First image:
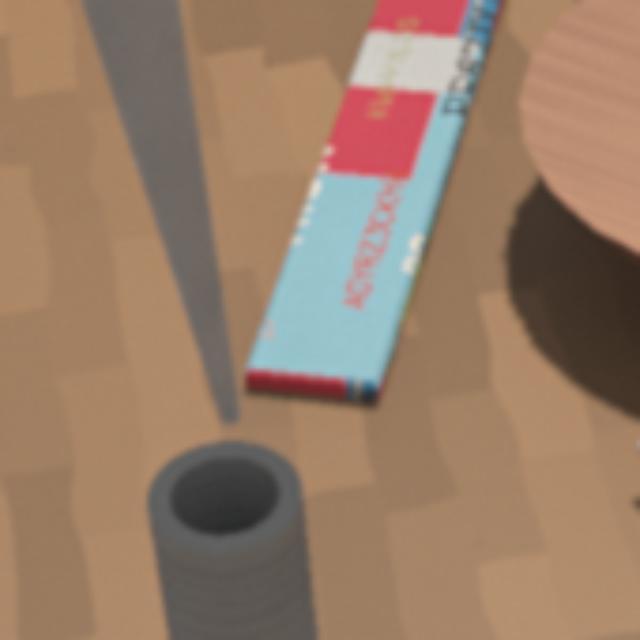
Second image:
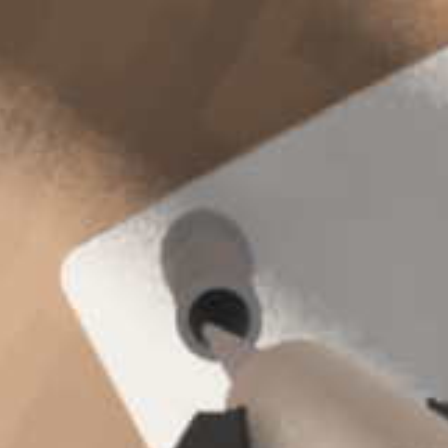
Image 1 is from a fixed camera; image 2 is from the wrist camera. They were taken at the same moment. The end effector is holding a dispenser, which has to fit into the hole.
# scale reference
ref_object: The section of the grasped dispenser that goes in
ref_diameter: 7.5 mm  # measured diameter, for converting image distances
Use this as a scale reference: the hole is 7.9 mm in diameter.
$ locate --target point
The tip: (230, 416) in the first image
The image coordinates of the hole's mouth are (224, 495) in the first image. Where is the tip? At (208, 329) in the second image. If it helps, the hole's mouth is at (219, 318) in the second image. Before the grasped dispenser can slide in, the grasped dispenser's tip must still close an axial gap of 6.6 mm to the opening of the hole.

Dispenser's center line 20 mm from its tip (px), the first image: (182, 217)
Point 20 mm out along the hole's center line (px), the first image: (196, 285)
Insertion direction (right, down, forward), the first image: [0.09, 0.69, 0.72]
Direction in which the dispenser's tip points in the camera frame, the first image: [0.15, 0.61, 0.78]
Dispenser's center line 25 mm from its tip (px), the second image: (241, 361)
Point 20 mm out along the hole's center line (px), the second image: (225, 347)
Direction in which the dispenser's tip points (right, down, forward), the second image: [-0.08, 0.03, 1.00]
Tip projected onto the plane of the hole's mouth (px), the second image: (207, 321)
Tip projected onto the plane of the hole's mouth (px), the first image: (239, 482)

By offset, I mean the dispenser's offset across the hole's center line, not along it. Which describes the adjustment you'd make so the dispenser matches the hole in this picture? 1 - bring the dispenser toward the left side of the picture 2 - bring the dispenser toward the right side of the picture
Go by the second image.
2

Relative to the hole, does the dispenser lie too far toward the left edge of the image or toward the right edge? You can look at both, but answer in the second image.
It lies too far toward the left edge.

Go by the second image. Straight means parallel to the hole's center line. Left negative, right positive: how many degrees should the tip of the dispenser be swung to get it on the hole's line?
6°

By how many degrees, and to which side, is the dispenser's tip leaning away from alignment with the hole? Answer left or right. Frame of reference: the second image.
6 degrees, left

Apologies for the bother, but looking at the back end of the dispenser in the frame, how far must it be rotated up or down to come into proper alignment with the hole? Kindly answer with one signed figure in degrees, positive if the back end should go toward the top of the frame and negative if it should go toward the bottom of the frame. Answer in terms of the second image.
-2°

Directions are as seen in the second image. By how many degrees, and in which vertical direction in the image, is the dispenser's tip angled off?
2° down

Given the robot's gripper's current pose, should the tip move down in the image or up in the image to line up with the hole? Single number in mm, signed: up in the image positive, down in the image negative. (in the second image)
0.3

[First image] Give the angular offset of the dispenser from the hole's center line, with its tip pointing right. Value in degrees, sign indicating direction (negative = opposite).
4

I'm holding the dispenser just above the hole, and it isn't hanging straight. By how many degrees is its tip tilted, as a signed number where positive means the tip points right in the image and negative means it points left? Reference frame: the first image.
4°
